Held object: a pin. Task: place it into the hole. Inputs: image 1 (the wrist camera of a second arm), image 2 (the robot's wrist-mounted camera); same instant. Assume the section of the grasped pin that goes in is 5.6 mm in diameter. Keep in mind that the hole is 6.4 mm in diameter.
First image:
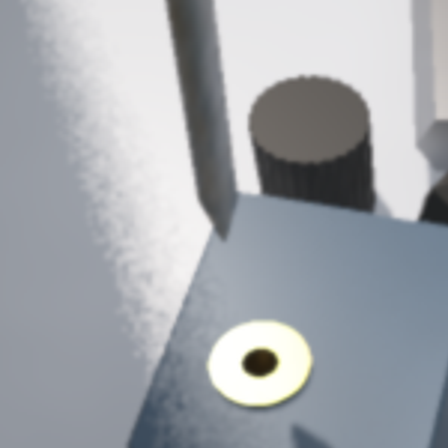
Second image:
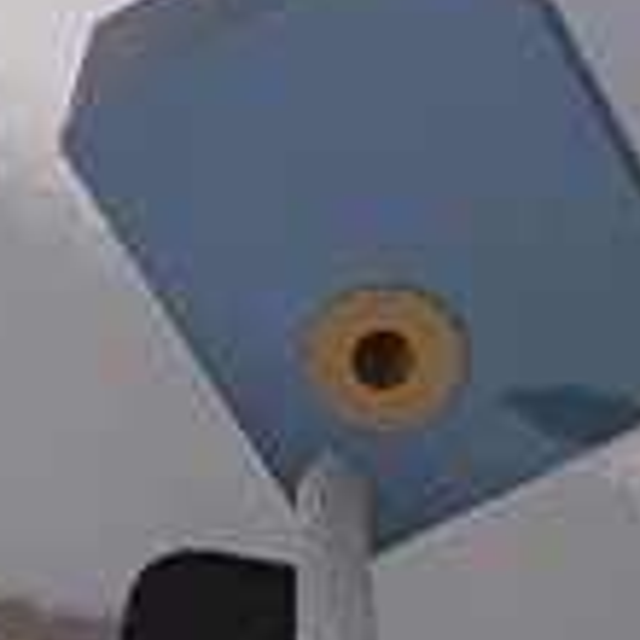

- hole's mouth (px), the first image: x=260, y=362
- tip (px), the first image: x=223, y=239
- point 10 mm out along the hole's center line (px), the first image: x=251, y=325
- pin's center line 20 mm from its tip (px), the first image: x=208, y=130
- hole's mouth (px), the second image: x=383, y=359
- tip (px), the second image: x=328, y=453
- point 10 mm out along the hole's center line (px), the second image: x=388, y=409
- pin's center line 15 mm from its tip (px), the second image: x=331, y=535
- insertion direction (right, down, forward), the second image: [0.00, -0.33, 0.94]
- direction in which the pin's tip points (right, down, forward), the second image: [0.00, -0.25, 0.97]
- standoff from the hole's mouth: 22.6 mm
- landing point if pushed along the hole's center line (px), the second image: x=322, y=334
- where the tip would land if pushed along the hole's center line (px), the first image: x=246, y=332

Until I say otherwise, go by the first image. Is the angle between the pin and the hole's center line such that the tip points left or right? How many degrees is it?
4° left

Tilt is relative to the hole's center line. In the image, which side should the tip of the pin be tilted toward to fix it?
Right

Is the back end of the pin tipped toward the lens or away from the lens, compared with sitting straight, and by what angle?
Away from the lens, 3°

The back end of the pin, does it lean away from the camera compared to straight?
Yes

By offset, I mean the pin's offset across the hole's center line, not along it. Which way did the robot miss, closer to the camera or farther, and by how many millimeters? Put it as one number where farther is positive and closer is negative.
+6.3 mm

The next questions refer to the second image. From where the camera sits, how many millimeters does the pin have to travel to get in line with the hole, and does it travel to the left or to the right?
5.6 mm, to the right

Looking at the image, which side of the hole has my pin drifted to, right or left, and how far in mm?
Left, 5.6 mm
